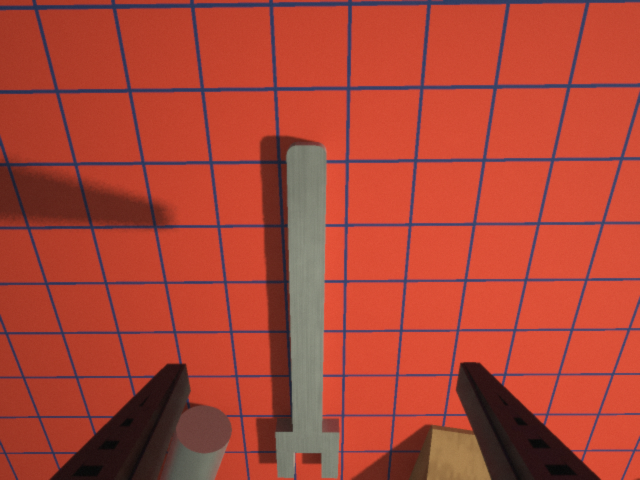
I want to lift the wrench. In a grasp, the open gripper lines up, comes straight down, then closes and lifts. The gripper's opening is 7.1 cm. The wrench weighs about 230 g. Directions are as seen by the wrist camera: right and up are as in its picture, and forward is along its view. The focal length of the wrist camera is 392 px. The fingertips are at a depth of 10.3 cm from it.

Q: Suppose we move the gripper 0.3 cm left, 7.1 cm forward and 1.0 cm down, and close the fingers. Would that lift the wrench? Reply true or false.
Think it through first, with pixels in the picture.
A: Open fingertips: (234, 344) and (393, 343)
Their height above the table: 1.7 cm
Way in: clear.
Between the pads: nothing. They close 0.8 cm short of it.
Answer: false

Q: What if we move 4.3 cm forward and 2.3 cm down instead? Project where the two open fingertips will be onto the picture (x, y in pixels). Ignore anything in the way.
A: (227, 399) and (416, 398)

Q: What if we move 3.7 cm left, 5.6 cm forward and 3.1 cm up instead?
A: (142, 253) and (317, 252)

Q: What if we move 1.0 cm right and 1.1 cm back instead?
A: (213, 394) and (515, 393)
